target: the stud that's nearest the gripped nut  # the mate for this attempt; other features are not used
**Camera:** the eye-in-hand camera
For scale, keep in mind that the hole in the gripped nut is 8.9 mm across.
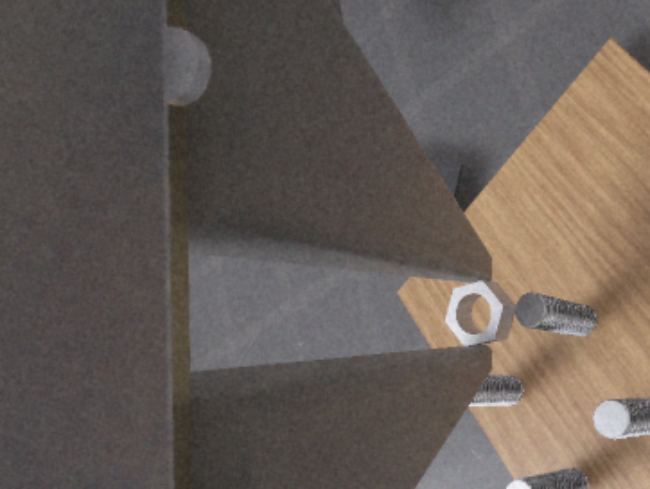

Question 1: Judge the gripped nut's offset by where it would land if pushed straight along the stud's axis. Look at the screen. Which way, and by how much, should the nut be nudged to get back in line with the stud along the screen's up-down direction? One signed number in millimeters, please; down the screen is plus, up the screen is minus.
-2.6 mm
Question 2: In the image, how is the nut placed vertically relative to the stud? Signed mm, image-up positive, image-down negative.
-2.6 mm
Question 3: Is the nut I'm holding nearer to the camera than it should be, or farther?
It's farther than it should be.
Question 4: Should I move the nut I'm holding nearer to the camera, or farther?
I should move it nearer.
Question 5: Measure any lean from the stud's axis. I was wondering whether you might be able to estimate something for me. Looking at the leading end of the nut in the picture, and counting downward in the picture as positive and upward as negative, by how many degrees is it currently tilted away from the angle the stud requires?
-5°
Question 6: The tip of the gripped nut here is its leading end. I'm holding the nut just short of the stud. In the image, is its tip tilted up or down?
Up
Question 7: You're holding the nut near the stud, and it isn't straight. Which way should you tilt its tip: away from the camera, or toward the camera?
toward
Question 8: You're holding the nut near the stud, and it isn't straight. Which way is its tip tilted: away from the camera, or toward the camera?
away
